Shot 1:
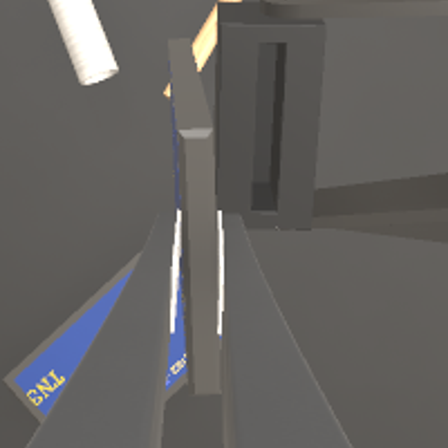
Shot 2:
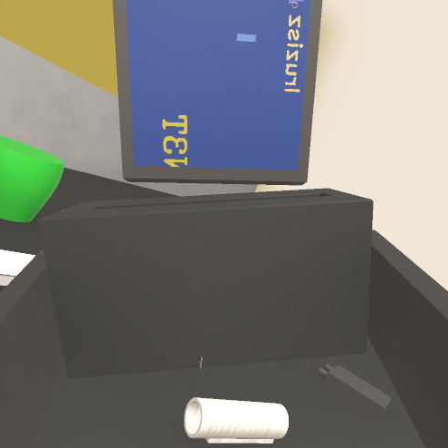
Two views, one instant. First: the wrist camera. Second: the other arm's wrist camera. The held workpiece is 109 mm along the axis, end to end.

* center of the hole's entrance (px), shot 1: (267, 131)
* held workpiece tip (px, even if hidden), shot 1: (182, 125)
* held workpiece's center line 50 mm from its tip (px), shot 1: (188, 174)
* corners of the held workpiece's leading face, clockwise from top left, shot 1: (172, 42), (185, 41), (191, 204), (179, 204)
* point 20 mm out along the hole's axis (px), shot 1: (273, 153)
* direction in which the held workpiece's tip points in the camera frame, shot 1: [-0.04, -0.27, 0.96]
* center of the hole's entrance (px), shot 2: (211, 200)
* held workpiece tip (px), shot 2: (217, 183)
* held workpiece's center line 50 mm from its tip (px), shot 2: (219, 5)
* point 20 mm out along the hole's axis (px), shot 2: (205, 118)
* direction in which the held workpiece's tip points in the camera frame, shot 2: [-0.03, 0.95, 0.32]
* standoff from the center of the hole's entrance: 2.5 mm
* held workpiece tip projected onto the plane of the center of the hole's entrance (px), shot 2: (217, 190)
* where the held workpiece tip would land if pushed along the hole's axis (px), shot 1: (182, 123)

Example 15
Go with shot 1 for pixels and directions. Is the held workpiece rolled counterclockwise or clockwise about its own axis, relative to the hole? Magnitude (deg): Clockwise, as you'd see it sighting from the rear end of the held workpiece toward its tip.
counterclockwise, 3°

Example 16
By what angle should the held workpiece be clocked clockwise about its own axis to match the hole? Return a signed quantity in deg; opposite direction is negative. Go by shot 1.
3

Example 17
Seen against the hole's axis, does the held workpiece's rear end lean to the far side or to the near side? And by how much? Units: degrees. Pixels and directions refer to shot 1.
near side, 4°

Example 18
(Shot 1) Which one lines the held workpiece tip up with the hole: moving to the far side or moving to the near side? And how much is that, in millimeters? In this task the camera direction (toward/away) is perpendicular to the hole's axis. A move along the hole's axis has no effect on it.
far side, 6.4 mm

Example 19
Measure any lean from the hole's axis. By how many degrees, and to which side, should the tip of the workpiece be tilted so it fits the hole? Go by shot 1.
3° to the right

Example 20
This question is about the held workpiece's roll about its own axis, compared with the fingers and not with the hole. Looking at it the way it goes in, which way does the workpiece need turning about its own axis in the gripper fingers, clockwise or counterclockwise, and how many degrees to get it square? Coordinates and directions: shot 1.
4° clockwise

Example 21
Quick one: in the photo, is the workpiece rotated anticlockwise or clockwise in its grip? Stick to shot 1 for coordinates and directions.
It's rotated anticlockwise in its grip.

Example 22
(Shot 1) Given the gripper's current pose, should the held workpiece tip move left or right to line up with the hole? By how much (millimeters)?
right, 28.1 mm

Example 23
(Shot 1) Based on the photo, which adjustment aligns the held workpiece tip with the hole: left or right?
right
